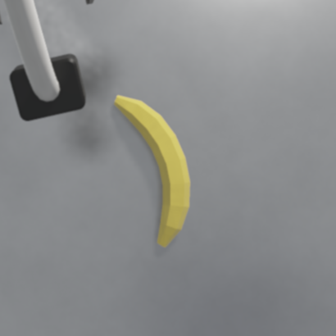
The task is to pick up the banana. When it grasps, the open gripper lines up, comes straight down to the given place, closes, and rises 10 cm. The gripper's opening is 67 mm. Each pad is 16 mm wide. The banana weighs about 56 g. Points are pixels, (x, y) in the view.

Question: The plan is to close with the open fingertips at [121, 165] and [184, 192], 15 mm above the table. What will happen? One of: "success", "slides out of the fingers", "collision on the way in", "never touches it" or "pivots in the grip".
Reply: collision on the way in
